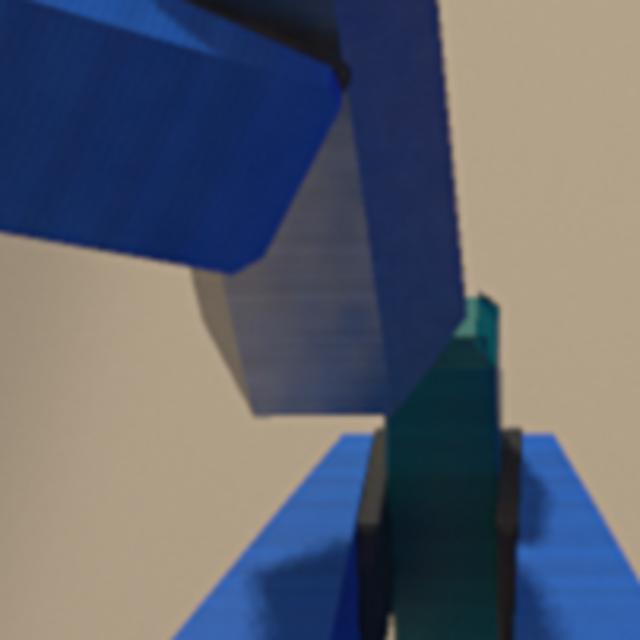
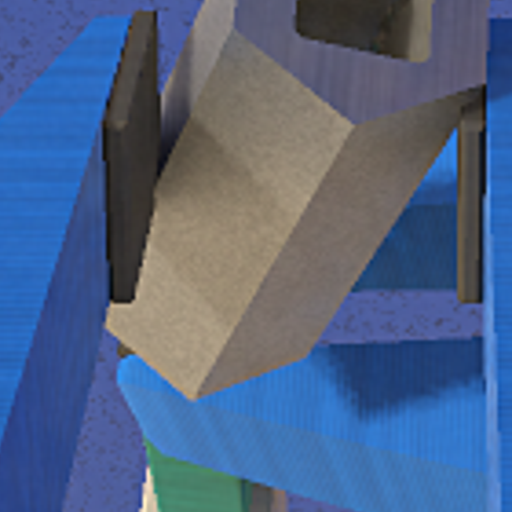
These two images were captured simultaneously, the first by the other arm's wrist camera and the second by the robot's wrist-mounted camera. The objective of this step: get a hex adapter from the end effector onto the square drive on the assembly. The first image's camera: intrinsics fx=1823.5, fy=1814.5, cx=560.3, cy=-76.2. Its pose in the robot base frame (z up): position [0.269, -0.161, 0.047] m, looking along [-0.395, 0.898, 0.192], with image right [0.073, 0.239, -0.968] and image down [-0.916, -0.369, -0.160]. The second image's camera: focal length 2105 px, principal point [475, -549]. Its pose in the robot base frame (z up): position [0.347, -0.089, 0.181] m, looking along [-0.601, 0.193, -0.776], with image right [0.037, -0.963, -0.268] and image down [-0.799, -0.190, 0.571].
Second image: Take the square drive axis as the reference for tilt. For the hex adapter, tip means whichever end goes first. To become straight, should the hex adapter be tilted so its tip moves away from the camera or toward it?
It should be tilted so its tip moves toward the camera.
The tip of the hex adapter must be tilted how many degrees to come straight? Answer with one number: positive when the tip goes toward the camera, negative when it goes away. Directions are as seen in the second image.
+6°
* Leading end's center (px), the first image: [335, 320]
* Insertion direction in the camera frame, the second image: [-0.02, 0.75, 0.66]
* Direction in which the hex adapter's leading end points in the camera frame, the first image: [0.02, 0.76, 0.65]
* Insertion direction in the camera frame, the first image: [0.00, 0.93, 0.38]
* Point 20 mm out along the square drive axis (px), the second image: [147, 82]
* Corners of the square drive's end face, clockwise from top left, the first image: [398, 289], [490, 289], [486, 343], [390, 343]
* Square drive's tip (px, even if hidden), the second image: [166, 205]
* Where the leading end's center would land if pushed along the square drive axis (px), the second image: [210, 294]
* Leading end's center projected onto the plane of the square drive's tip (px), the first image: [336, 351]
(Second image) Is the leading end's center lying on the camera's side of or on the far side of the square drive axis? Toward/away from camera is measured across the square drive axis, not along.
Camera's side
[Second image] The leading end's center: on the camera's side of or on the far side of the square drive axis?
Camera's side
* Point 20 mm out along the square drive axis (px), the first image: [435, 103]
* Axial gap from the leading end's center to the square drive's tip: 3.0 mm
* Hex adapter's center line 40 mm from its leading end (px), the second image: [338, 41]
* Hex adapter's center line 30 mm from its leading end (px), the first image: [290, 53]
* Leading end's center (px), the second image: [208, 278]
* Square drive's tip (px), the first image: [441, 315]
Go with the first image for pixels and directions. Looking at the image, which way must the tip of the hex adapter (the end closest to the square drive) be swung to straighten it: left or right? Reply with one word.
left
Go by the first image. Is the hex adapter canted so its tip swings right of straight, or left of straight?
Right
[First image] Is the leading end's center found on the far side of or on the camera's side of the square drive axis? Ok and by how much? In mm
Camera's side, 4.0 mm
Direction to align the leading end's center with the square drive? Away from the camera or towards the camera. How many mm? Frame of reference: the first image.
Away, 4.0 mm
